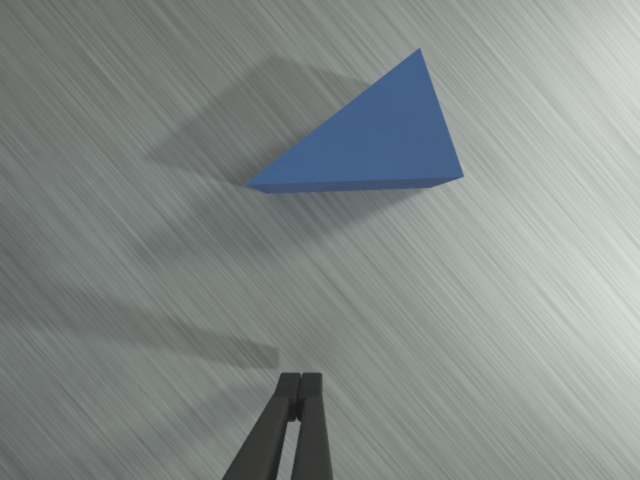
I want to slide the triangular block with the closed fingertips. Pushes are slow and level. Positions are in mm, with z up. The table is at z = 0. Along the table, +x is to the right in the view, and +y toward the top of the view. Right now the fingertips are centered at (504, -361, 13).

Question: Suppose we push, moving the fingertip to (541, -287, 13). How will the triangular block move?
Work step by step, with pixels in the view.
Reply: The push goes from (301, 383) to (417, 152).
In the view, it goes mostly up.
The center of mass is at (369, 149).
The push's line passes right of the center of mass.
Pushing up, right of the center of mass, turns it counterclockwise.
Answer: It slides, and turns counterclockwise by about 30° (seen from above).

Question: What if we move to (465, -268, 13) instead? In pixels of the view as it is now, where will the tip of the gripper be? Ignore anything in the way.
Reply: (179, 93)
